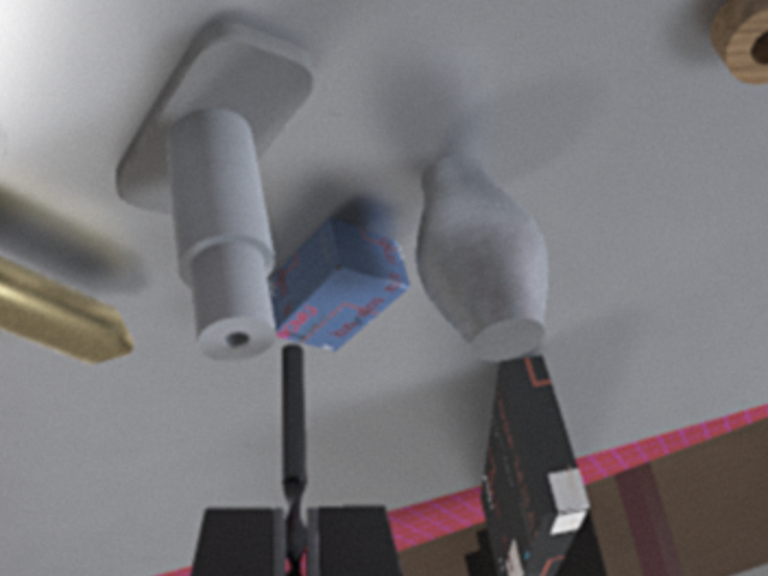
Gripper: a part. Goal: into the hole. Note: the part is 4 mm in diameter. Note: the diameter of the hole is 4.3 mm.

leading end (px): (292, 349)
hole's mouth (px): (236, 339)
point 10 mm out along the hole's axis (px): (243, 389)
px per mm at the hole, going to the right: 5.8
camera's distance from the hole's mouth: 14.9 cm
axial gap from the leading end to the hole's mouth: 1.9 mm
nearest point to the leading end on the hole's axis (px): (238, 349)
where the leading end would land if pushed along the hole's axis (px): (290, 340)

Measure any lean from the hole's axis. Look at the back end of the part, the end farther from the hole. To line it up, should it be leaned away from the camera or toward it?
Away

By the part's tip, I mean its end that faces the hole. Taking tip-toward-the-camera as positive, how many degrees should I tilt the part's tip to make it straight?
9 degrees

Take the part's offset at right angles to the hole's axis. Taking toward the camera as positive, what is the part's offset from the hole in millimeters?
-2.9 mm

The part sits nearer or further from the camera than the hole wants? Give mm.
Further, 2.9 mm.

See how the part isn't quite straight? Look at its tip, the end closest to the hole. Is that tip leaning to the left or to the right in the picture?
Right

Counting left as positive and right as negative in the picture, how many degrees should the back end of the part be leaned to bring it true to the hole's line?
-7°
